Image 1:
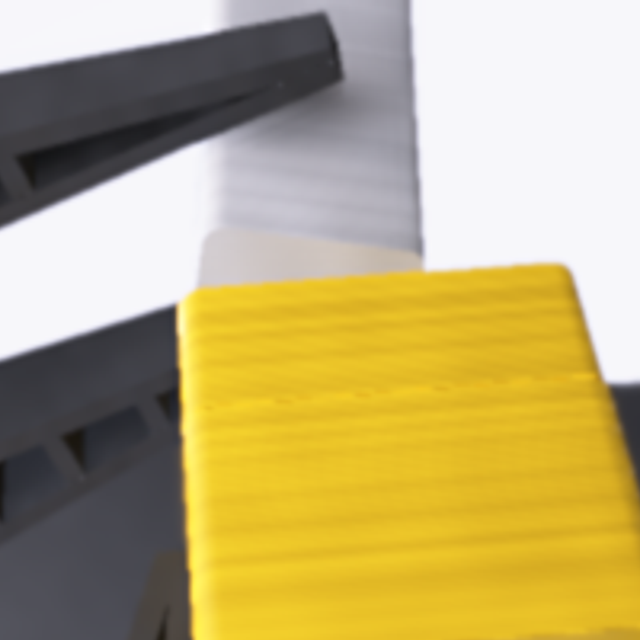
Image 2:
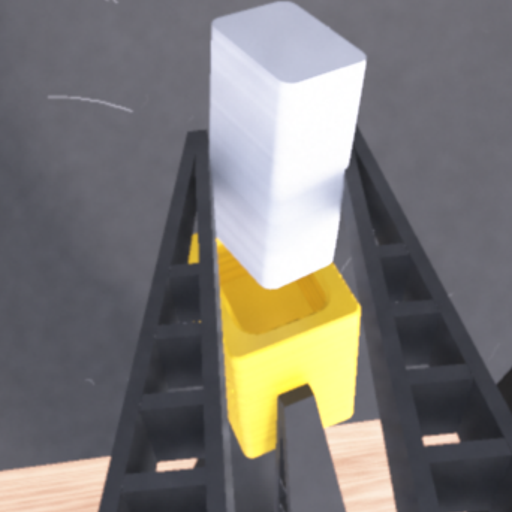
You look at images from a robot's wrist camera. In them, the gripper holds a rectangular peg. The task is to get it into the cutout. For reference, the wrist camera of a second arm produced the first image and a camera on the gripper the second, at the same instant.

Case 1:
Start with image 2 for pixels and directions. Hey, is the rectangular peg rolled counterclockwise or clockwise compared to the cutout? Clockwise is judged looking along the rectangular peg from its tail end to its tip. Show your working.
Across its tip, its midline runs from [233, 255] to [302, 226]
Matched to the cutout, that would run from [229, 250] to [306, 231]
So it's rolled about 11° counterclockwise
Answer: counterclockwise
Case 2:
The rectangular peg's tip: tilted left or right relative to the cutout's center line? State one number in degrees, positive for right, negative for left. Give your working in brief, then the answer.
Tip at [268, 240]
30 mm back along its center line: [283, 78]
If it were straight, that would be at [259, 96]
The difference has a component of 26.4 px right
At about 7.49 px/mm, that's 26.4 / 7.49 = 3.5 mm
Its tail end leans asin(3.5 / 30) = 7° that way, so its tip points left
Answer: -7
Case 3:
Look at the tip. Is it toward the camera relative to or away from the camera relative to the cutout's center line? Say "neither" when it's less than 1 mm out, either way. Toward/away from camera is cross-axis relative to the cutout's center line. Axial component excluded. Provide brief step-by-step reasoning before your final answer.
Image 2: tip at [268, 240], cutout at [265, 274]
Image 1: tip at [305, 301], cutout at [381, 404]
Let g be the gap along the axis, d the offset away from image 2's camera, and s the offset to the right in image 2
s ≈ 1.0 mm
In image 2 it looks 5.3 mm out along the axis: 0.6 g + 0.8 d = 5.3
In image 1 it looks -4.8 mm across the axis (right is positive): 0.97 d - 0.24 s = -4.8
Solving: g = 15.1 mm, d = -4.7 mm
Answer: toward
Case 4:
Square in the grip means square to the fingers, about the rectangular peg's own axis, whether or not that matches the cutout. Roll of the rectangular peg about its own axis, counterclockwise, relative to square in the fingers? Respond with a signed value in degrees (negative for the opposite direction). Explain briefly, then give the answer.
Across its tip, its midline runs from [233, 255] to [302, 226]
Square in the fingers, that would run from [226, 240] to [310, 240]
So it's rolled about 30° counterclockwise
Answer: 30
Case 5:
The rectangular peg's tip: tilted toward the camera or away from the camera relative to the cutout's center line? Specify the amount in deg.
7 degrees toward
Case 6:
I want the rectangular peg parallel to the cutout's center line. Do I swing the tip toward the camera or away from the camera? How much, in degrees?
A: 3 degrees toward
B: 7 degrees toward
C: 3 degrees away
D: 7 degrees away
D
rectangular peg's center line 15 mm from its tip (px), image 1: [305, 178]
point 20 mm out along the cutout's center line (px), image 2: [259, 198]
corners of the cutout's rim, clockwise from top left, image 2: [202, 247], [282, 219], [332, 302], [246, 335]
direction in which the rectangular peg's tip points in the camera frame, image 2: [-0.06, 0.72, 0.69]
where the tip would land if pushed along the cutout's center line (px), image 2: [272, 294]
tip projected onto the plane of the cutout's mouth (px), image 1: [320, 415]
